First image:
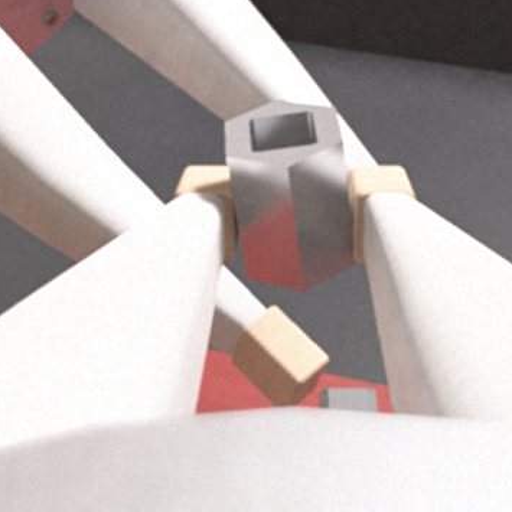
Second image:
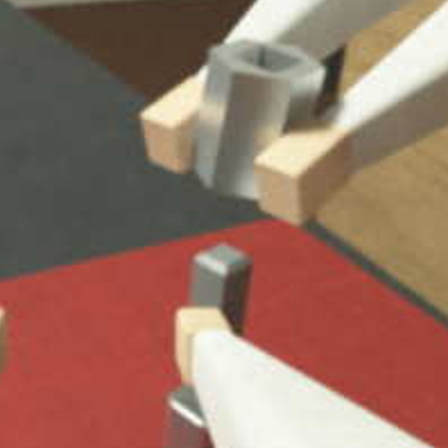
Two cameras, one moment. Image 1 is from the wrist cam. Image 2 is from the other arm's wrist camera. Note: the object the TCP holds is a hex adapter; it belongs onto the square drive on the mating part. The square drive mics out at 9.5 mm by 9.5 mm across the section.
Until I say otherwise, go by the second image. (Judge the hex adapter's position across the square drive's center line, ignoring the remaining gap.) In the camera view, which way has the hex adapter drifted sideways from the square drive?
To the right

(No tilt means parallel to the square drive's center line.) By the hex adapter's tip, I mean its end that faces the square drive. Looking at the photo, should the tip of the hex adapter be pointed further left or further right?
It should be pointed further right.

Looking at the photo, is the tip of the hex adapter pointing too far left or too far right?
It's pointing too far left.

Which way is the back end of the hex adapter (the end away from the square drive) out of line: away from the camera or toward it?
Toward it

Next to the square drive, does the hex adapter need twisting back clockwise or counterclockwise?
clockwise

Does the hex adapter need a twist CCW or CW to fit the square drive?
It needs a 5° twist CW.

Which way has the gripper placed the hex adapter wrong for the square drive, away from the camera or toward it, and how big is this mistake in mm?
Toward the camera, 12 mm.

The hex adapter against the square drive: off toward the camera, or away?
toward the camera

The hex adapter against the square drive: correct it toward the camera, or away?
away
